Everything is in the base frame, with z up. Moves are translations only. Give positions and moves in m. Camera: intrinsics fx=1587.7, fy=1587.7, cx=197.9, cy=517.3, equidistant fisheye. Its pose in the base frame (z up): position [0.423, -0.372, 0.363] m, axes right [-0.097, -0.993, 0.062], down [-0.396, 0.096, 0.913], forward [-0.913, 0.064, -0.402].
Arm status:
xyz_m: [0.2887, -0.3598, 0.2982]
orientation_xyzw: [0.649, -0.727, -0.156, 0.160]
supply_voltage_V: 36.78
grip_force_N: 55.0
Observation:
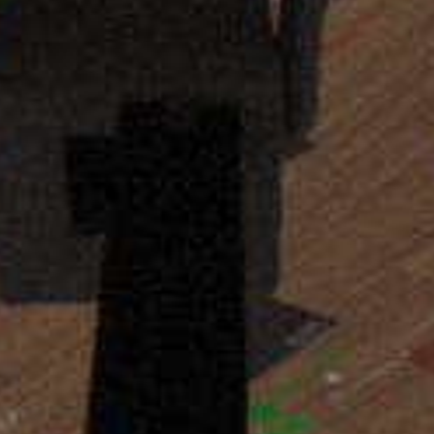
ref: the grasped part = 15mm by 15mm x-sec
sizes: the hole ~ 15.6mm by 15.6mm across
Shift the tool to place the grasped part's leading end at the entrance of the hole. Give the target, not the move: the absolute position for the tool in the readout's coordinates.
[0.2845, -0.3522, 0.2991]
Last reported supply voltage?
36.78 V
